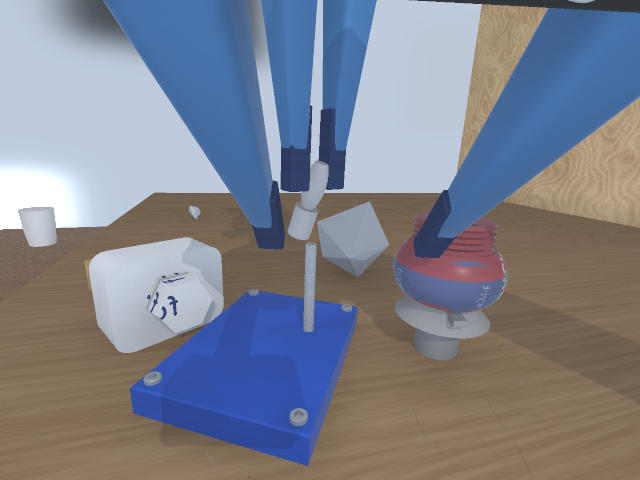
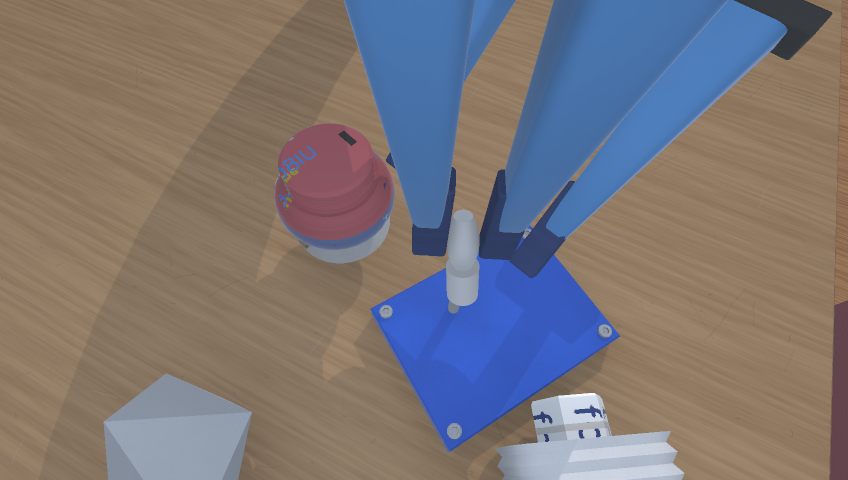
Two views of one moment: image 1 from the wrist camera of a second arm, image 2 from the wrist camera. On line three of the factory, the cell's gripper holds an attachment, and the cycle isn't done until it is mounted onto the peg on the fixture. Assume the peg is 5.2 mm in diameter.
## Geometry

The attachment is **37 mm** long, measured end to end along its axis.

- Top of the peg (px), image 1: (311, 243)
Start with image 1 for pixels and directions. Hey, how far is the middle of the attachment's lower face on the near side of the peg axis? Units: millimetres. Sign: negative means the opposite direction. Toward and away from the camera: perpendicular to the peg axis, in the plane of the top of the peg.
-9
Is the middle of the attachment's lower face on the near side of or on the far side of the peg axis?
Far side
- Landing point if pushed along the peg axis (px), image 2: (461, 295)
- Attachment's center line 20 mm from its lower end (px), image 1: (310, 197)
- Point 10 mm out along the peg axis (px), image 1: (311, 222)
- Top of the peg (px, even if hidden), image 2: (463, 268)
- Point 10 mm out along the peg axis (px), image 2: (466, 257)
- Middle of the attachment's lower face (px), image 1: (298, 234)
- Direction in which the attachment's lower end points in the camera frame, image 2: [0.06, 0.73, 0.68]
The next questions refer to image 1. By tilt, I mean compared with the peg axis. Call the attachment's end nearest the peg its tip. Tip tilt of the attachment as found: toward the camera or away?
As found, the tip is tilted 11° away from the camera.
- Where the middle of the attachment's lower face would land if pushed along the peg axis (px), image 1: (298, 238)
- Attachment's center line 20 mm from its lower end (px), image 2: (462, 254)
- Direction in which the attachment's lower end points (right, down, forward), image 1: [-0.31, 0.85, 0.42]
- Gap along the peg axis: 2 mm
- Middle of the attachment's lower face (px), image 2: (462, 294)
